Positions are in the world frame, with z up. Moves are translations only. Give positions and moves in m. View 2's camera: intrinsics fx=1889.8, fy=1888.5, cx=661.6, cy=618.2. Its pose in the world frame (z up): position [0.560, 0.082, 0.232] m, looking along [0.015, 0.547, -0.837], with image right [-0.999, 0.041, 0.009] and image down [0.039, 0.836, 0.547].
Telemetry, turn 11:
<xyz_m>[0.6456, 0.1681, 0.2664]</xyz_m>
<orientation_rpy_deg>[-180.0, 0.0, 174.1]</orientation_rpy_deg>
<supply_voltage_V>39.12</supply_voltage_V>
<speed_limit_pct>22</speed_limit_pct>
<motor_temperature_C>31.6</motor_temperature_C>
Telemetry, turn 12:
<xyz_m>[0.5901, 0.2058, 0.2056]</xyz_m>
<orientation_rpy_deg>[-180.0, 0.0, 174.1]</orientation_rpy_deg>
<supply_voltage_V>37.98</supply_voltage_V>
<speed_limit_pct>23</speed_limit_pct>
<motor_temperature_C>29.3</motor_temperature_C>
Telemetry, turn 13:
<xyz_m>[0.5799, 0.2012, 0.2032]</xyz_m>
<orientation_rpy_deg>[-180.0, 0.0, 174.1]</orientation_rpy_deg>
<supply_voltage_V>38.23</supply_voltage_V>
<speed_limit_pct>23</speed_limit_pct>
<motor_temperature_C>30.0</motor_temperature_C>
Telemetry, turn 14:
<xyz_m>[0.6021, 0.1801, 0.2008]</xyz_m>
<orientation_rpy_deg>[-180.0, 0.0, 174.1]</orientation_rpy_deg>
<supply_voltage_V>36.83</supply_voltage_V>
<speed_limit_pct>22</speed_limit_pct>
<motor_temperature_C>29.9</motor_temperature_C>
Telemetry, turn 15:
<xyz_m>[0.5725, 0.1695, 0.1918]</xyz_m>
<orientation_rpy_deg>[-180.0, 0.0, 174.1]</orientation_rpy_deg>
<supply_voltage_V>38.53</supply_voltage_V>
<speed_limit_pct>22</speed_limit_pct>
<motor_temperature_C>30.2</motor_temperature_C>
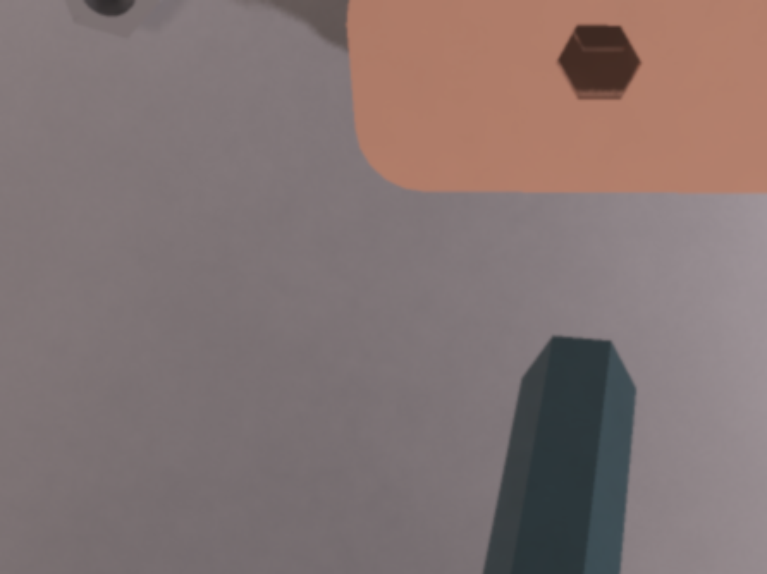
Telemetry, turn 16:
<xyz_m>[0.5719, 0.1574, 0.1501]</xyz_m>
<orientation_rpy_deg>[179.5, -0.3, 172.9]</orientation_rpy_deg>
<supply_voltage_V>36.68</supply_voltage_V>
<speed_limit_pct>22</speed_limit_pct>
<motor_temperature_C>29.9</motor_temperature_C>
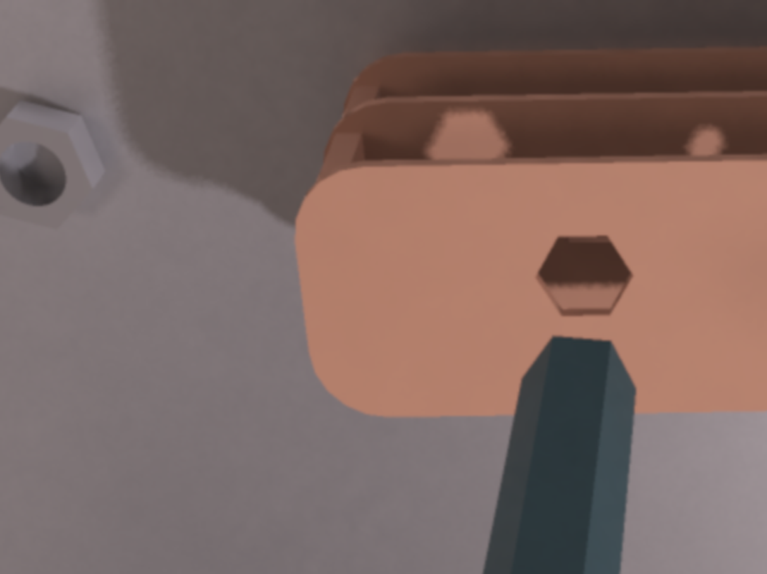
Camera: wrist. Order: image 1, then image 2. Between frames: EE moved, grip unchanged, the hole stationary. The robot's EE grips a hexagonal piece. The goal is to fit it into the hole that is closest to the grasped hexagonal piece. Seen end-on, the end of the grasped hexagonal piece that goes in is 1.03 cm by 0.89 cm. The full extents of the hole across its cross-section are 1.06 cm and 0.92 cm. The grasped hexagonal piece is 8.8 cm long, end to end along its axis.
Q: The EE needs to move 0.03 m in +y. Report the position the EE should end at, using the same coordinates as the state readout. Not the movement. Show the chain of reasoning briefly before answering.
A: Now at [0.5719, 0.1574, 0.1501]
Move by [0.0000, 0.0300, 0.0000]
x: 0.5719 + 0.0000 = 0.5719
y: 0.1574 + 0.0300 = 0.1874
z: 0.1501 + 0.0000 = 0.1501
Answer: [0.5719, 0.1874, 0.1501]
